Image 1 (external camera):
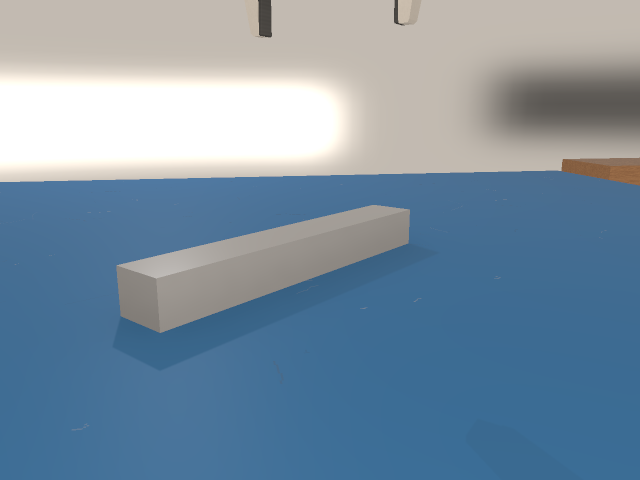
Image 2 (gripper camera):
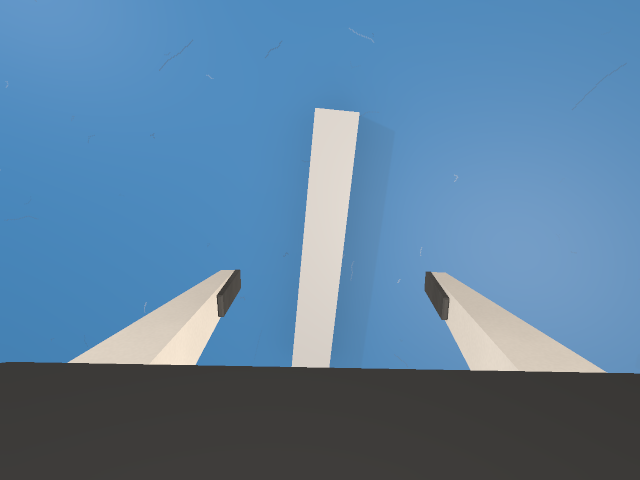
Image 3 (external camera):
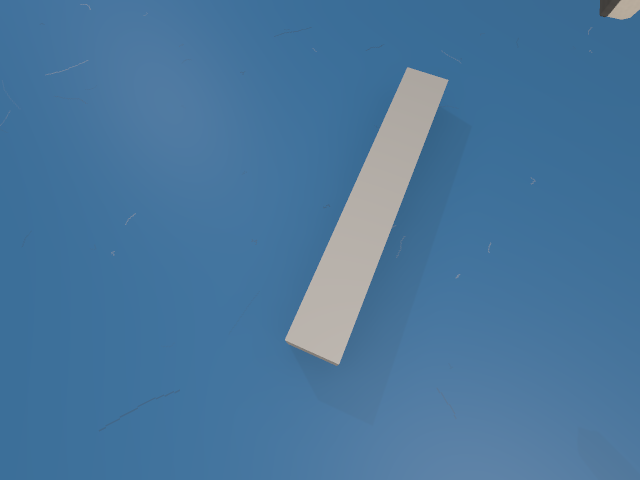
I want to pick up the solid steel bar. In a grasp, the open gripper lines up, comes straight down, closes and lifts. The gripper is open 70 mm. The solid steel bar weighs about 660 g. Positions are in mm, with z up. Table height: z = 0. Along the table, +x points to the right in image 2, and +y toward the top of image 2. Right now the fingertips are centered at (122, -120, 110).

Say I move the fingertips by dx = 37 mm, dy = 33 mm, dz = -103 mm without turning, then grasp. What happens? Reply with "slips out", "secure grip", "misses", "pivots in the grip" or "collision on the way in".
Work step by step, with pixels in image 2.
Open fingertips: (336, 169) and (451, 169)
Their height above the table: 8 mm
Way in: a finger hits the solid steel bar at (333, 177).
Answer: collision on the way in

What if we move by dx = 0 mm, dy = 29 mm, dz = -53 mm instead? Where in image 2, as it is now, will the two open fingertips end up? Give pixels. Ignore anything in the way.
(262, 185) and (404, 185)

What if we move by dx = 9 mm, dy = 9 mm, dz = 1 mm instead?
(262, 256) and (451, 258)

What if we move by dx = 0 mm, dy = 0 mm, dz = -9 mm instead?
(245, 270) and (418, 272)

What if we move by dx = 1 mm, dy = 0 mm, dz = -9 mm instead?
(249, 270) and (423, 272)

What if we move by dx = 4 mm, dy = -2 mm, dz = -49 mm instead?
(271, 248) and (410, 249)

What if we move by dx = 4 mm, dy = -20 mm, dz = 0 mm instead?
(253, 325) and (431, 328)

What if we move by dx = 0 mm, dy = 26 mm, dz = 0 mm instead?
(237, 212) and (429, 213)

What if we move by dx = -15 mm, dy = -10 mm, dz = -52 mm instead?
(236, 261) and (371, 262)
